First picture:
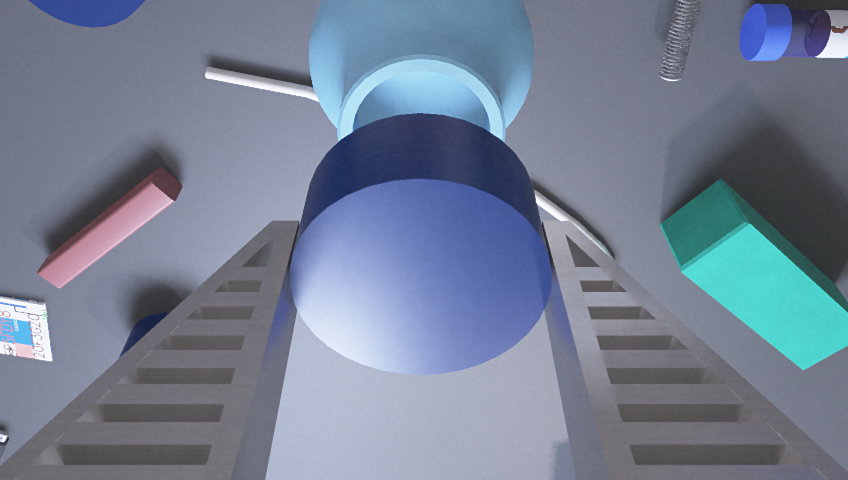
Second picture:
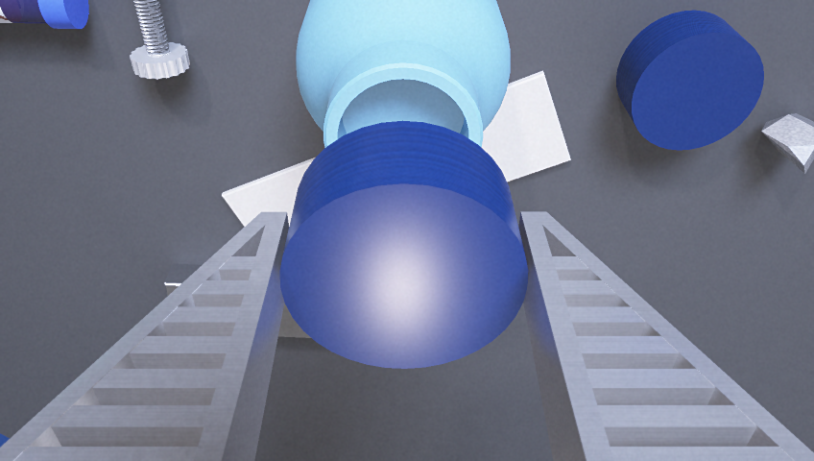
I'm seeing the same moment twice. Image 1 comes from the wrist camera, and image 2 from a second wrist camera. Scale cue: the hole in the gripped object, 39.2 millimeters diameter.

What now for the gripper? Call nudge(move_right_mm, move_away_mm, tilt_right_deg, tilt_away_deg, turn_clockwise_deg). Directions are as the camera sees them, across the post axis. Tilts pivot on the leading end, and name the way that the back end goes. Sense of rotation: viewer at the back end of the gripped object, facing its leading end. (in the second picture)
nudge(-0.1, 0.0, 0, 0, 0)
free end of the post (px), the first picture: (421, 136)
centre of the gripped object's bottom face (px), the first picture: (421, 215)
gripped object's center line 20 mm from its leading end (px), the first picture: (420, 284)
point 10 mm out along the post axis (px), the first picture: (421, 159)
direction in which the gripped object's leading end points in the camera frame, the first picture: [0.00, -0.62, 0.78]
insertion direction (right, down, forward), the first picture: [0.00, -0.62, 0.78]
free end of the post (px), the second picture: (403, 140)
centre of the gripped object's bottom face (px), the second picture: (403, 216)
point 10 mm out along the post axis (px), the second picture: (403, 162)
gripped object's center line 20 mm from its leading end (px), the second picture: (404, 283)
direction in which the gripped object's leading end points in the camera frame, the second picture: [0.00, -0.62, 0.79]
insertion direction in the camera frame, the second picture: [0.00, -0.62, 0.79]
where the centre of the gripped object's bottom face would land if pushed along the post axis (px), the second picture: (403, 140)
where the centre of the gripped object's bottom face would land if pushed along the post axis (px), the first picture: (421, 136)
